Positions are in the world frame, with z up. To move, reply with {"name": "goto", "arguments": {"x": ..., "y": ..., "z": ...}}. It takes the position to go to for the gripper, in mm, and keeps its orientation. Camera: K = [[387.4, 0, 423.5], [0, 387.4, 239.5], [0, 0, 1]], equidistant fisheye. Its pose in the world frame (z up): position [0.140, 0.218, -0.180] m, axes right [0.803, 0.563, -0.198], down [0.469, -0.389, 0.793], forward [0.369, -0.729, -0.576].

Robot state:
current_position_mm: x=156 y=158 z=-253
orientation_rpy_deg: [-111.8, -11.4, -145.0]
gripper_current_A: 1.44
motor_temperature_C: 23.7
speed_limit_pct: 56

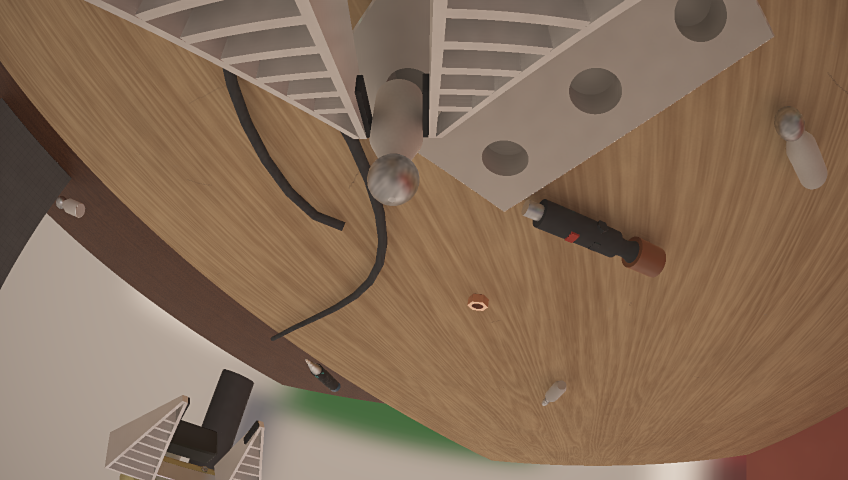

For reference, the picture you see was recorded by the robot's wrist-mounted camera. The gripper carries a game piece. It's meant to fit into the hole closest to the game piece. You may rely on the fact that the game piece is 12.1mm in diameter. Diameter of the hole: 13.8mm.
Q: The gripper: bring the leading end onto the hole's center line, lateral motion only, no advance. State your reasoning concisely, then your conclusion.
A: Now at x=156 y=158 z=-253
Move by x=2 y=2 z=0
x: 156 + 2 = 158
y: 158 + 2 = 160
z: -253 + 0 = -253
Answer: {"name": "goto", "arguments": {"x": 158, "y": 160, "z": -253}}
